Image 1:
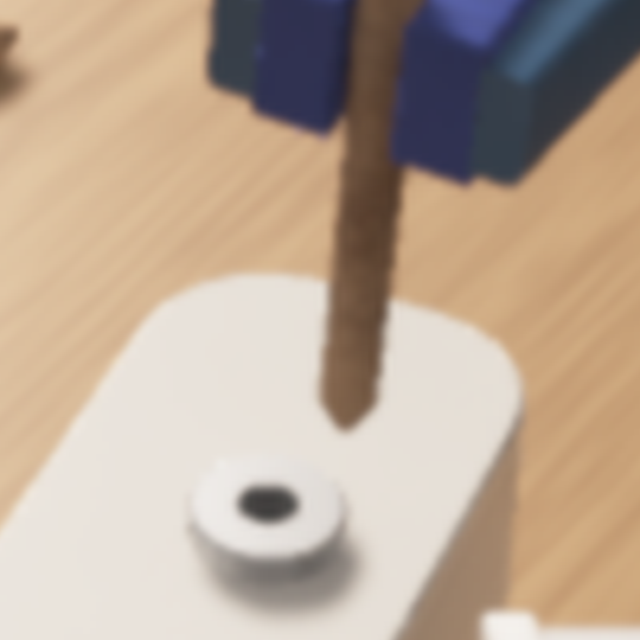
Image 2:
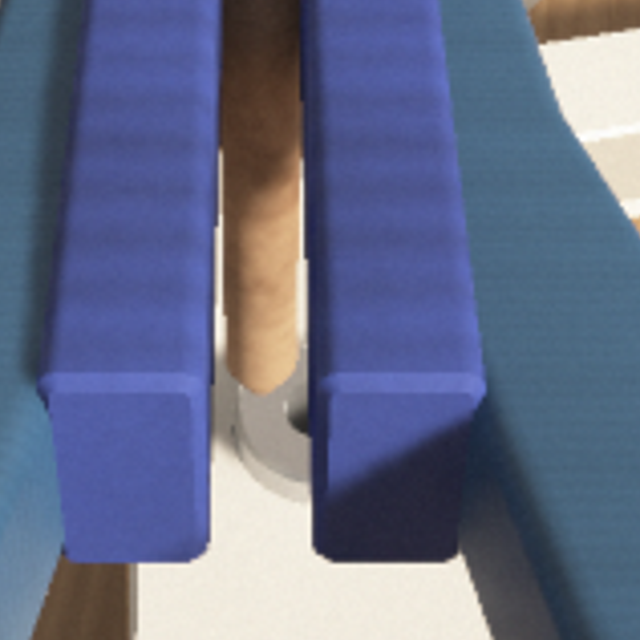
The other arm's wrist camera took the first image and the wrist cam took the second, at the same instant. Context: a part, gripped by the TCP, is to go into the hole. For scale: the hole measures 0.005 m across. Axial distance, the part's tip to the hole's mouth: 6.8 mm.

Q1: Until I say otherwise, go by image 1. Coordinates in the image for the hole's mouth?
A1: (267, 504)
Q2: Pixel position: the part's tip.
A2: (344, 426)
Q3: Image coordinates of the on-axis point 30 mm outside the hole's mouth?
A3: (276, 187)
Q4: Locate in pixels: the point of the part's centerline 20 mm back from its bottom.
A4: (367, 218)
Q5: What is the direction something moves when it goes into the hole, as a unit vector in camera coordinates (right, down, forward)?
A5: [0.03, 0.79, 0.61]
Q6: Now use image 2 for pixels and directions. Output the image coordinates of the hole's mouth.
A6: (319, 409)
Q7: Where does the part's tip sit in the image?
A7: (260, 385)
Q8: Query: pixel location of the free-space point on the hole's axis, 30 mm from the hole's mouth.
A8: (358, 94)
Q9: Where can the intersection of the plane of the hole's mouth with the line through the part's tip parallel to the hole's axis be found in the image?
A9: (255, 448)
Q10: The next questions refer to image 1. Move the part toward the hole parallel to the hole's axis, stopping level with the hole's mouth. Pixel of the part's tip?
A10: (342, 494)
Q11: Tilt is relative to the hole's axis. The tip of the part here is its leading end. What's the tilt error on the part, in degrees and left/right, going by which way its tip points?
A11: 2.9° left
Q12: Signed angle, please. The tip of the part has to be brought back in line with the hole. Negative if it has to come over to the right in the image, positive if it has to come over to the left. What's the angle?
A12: -2.9°
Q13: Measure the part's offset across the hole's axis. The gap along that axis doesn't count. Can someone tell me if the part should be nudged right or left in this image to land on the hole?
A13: It should be nudged left.
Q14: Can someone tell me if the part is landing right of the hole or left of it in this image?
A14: It's landing right of it.
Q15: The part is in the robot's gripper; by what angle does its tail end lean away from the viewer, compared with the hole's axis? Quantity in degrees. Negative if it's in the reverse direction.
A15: -1.3
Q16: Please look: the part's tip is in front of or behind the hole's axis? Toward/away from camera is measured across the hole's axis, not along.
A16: behind
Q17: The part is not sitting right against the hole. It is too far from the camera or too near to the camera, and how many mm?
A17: Too far from the camera, by 1 mm.
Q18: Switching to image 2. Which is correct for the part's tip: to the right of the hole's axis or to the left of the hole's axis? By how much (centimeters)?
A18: left, 0.4 cm
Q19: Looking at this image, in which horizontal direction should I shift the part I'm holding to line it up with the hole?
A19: To the right.
